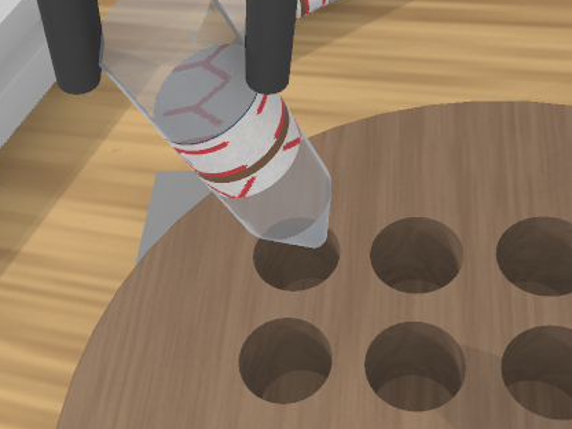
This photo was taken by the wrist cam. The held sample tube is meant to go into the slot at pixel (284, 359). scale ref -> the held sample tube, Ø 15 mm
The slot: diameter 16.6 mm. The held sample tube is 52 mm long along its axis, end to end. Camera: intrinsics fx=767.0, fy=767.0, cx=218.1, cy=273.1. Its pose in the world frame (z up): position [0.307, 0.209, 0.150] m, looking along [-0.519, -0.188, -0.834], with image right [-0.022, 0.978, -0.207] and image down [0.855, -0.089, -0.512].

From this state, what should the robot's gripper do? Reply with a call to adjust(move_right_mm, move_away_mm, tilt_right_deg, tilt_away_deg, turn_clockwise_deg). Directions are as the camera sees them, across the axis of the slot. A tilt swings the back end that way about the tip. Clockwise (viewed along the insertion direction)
adjust(-10.0, -11.9, 15, 0, 0)

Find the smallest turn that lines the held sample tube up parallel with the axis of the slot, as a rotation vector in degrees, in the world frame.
[-15, -3, 0]

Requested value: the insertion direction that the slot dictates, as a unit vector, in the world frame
[0.00, 0.00, -1.00]
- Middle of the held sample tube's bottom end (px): (316, 237)
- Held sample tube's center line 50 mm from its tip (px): (158, 32)
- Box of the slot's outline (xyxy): [238, 317, 332, 403]
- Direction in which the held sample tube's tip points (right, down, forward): [0.45, 0.43, 0.78]

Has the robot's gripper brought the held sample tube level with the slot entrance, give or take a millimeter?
No
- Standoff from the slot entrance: 17 mm
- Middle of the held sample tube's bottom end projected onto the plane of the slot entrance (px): (325, 289)
